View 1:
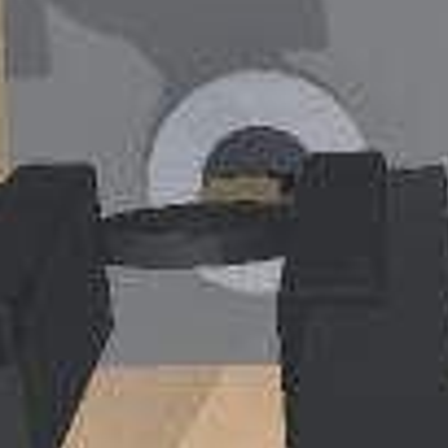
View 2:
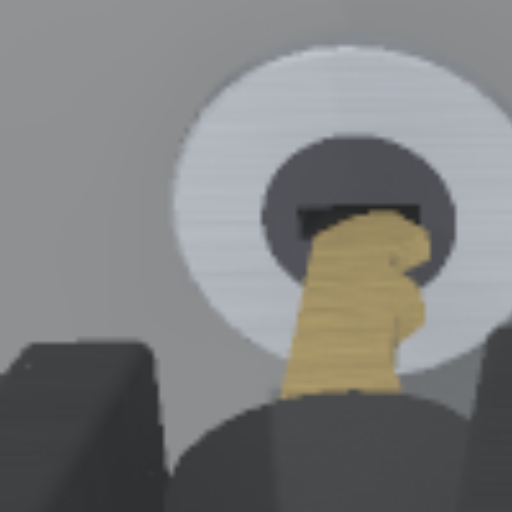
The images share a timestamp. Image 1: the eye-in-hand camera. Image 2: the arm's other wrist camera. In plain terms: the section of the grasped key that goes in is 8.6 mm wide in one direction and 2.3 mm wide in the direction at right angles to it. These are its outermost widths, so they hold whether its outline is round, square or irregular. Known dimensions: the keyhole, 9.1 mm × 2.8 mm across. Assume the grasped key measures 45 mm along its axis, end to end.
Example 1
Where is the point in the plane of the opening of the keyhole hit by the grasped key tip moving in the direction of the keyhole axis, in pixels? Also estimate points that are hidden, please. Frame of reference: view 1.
(247, 184)

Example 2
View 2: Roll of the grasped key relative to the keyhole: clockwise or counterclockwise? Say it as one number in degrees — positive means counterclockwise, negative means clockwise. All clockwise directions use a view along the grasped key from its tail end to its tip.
1.5

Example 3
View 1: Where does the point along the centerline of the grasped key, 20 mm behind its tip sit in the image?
(224, 210)

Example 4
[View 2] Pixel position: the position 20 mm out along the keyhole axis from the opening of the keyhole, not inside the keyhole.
(332, 363)

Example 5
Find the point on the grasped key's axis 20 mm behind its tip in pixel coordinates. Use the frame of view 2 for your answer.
(354, 372)

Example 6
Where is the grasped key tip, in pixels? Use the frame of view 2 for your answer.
(378, 226)

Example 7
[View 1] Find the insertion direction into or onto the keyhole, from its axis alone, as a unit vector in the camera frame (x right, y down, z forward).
[0.00, -0.11, 0.99]

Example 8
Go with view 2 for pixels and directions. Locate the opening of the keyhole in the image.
(359, 221)

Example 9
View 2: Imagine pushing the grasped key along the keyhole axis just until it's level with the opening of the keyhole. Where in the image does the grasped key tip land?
(379, 220)

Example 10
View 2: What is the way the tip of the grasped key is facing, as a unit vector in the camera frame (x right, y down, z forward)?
[-0.03, -0.52, 0.85]

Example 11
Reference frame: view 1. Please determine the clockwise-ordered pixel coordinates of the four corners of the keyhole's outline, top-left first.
(222, 173), (296, 172), (296, 194), (223, 195)

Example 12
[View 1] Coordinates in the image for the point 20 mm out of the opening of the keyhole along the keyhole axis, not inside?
(240, 209)

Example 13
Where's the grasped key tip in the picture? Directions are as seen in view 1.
(246, 185)

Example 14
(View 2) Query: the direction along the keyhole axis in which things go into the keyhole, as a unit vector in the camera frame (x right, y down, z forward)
[-0.03, -0.51, 0.86]

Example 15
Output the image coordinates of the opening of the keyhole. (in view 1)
(259, 183)
